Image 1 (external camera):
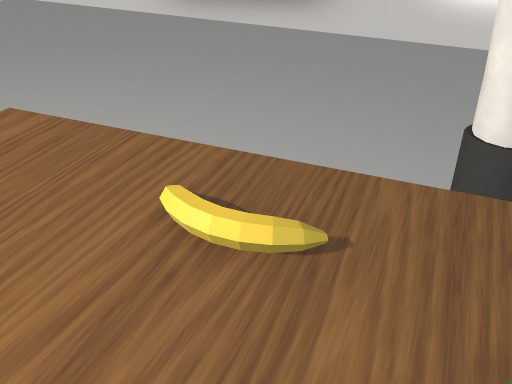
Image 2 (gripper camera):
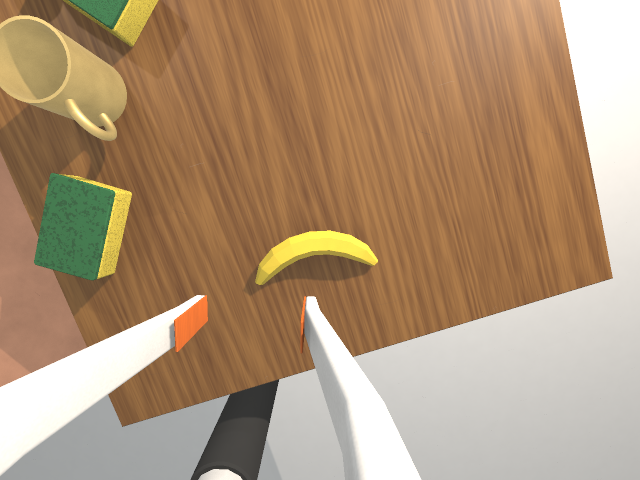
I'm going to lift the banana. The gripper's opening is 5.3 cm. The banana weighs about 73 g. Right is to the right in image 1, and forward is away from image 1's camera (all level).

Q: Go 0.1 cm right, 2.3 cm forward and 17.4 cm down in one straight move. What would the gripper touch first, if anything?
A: Nothing
